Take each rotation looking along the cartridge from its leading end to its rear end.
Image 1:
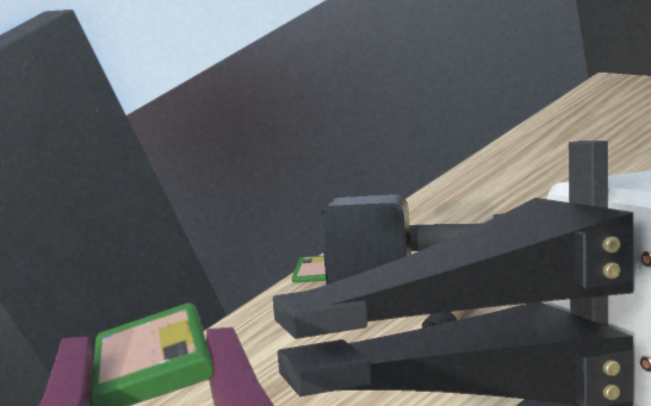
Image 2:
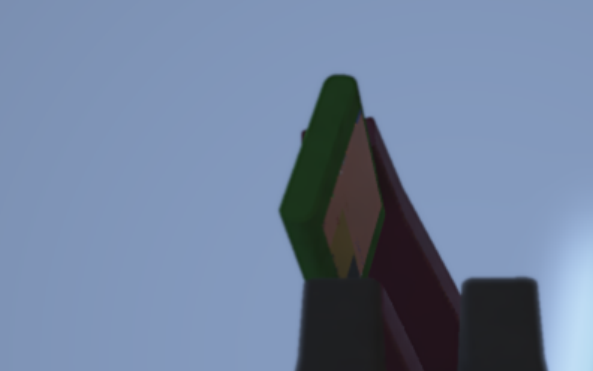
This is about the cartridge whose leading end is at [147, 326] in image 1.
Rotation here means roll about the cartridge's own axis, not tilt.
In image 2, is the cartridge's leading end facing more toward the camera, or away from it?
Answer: toward
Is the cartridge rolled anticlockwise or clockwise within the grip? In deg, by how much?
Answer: 15.9 degrees clockwise
